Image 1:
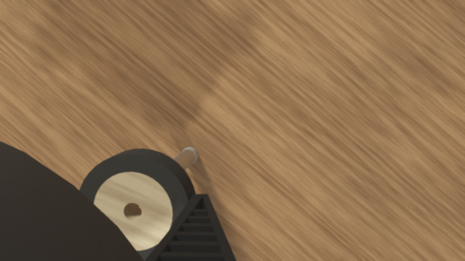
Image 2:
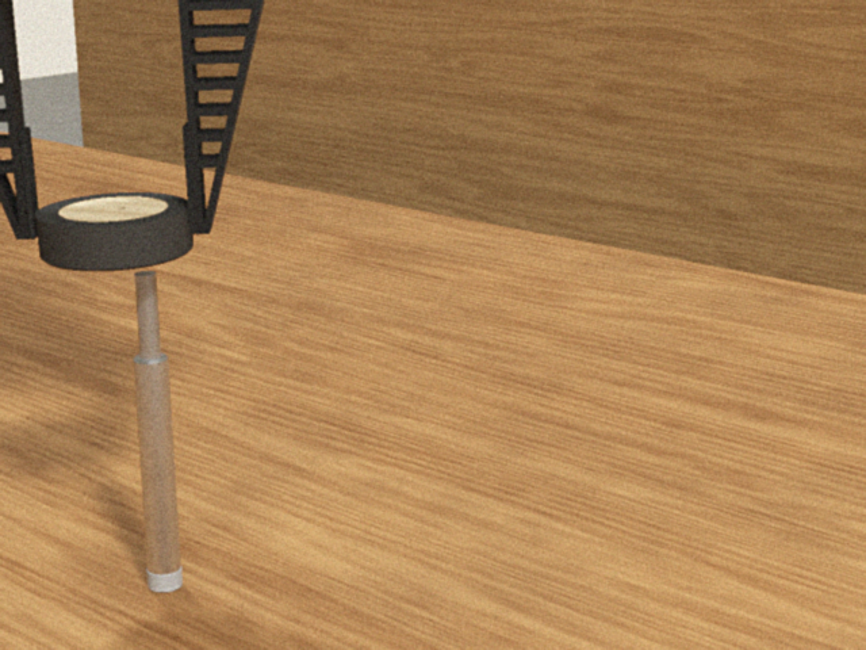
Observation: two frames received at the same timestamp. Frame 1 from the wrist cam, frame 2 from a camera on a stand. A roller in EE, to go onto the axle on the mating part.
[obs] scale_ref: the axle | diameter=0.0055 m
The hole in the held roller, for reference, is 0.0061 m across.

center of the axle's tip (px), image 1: (133, 201)
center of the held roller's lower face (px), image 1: (144, 201)
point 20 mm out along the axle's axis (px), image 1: (110, 220)
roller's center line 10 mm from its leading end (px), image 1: (133, 210)
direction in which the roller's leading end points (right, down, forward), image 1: [0.12, -0.13, 0.98]
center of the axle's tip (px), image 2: (145, 273)
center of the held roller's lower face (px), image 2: (117, 252)
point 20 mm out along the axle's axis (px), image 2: (140, 196)
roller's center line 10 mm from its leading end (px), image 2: (114, 213)
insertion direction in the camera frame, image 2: [0.01, 0.95, 0.30]
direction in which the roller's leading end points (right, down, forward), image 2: [0.03, 0.95, 0.30]
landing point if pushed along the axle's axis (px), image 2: (119, 275)
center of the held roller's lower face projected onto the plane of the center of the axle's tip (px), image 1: (149, 196)
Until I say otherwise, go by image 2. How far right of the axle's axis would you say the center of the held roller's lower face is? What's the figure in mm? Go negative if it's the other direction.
-6.5
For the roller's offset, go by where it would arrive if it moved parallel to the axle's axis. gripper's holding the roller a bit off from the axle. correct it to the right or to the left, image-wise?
to the right
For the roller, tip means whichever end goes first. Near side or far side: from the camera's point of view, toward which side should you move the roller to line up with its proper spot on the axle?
Far side
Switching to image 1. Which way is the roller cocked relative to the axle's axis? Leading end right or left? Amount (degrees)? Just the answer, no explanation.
left, 1°
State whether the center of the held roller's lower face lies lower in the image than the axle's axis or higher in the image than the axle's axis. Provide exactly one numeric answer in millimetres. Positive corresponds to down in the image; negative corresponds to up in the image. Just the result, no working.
-2.2
